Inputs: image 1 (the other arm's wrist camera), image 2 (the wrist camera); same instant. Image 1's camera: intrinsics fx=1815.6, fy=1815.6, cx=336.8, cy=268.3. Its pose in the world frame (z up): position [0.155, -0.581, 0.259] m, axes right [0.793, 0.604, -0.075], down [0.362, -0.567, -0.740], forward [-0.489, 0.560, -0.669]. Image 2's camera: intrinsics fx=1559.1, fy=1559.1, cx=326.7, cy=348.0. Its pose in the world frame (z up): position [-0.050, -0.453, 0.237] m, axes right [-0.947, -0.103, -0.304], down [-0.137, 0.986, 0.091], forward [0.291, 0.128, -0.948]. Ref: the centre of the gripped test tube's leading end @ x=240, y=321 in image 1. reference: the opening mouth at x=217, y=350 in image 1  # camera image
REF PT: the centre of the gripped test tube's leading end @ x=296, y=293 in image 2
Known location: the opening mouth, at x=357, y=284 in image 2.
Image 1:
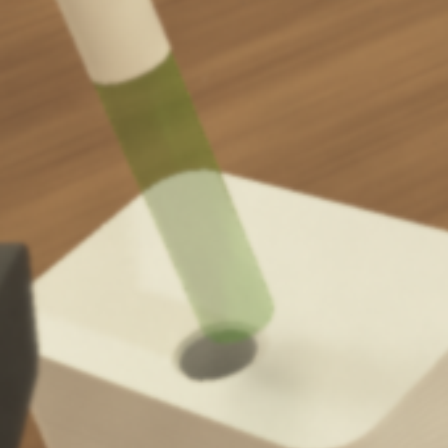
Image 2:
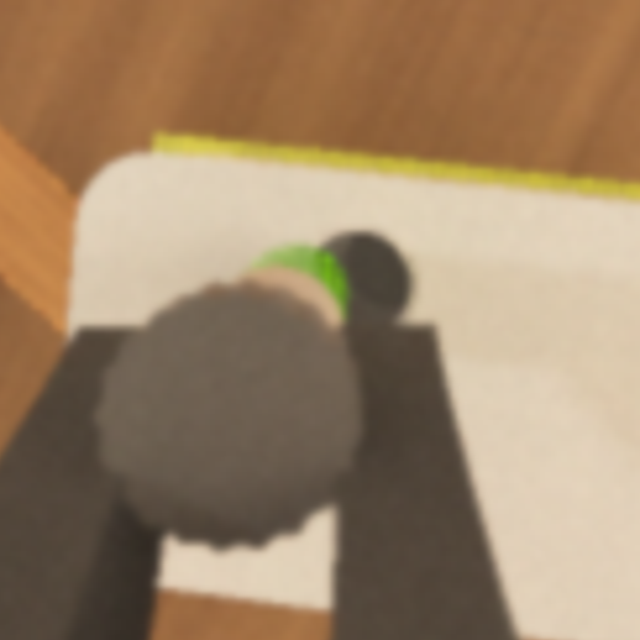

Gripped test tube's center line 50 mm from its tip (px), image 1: x=122, y=45
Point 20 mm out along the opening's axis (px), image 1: x=183, y=251
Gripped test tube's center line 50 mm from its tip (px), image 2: x=272, y=338
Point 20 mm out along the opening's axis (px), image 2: x=337, y=298
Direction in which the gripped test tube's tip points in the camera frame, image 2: [0.02, -0.11, 0.99]
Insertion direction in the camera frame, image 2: [0.13, -0.11, 0.99]
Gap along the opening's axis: 7 mm
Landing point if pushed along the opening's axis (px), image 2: x=304, y=288
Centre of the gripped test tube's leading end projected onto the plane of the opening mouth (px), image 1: x=250, y=355
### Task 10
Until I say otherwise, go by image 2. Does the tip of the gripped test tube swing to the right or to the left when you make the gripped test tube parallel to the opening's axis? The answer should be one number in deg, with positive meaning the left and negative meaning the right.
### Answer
-6
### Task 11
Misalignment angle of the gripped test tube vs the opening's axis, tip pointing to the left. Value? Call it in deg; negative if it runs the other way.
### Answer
+6
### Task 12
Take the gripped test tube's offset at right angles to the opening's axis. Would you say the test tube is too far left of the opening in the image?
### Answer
Yes
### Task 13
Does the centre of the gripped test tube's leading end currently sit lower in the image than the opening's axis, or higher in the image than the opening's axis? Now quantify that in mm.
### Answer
Lower, 1 mm
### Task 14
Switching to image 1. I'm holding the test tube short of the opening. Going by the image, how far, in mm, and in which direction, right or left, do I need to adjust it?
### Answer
5 mm, left
